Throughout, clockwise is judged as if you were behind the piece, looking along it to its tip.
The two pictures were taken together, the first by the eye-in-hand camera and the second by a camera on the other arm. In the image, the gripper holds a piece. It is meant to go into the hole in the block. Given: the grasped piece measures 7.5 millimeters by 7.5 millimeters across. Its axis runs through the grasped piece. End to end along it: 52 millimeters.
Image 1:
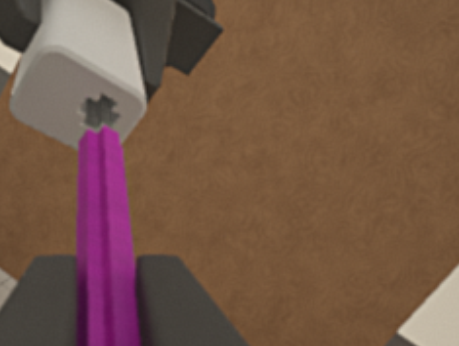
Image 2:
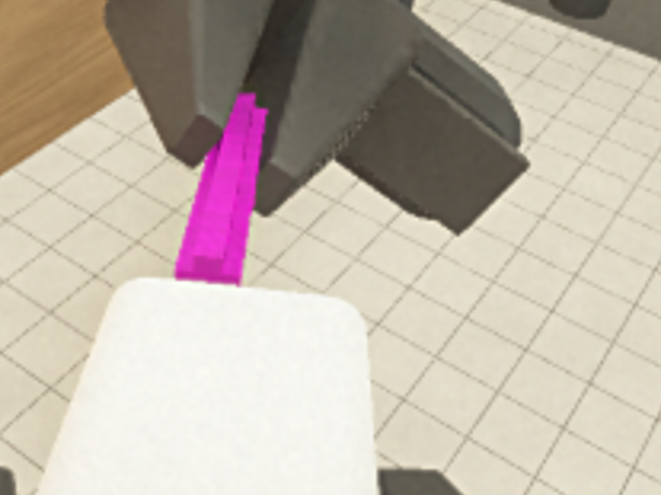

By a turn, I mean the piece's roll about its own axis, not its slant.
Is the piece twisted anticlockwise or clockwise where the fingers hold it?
Clockwise
